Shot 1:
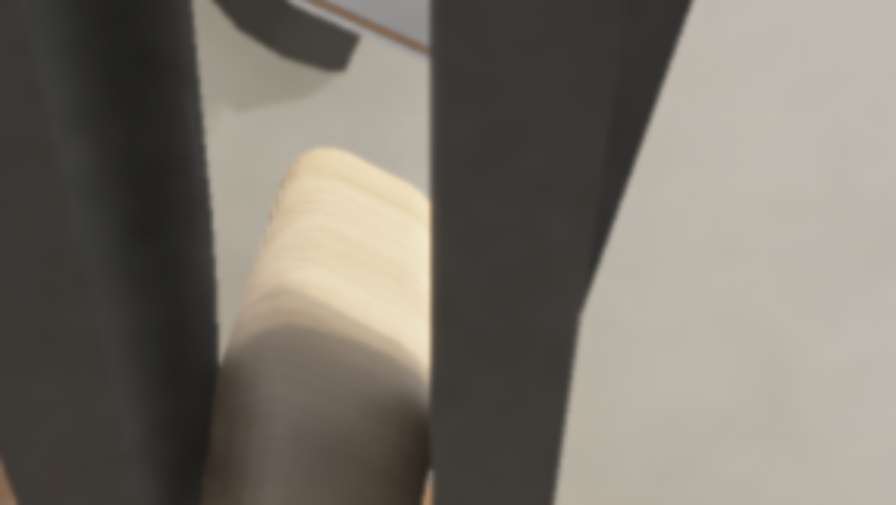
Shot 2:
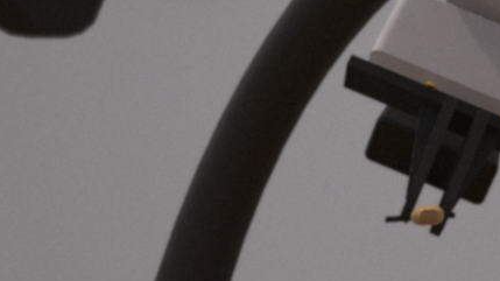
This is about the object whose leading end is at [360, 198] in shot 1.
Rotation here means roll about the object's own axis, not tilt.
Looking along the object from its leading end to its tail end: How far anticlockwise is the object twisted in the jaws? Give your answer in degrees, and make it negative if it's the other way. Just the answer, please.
+26

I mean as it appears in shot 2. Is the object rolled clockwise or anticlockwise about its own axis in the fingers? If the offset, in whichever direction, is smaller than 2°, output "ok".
anticlockwise

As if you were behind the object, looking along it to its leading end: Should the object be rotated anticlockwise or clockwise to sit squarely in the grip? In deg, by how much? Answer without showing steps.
anticlockwise, 26°
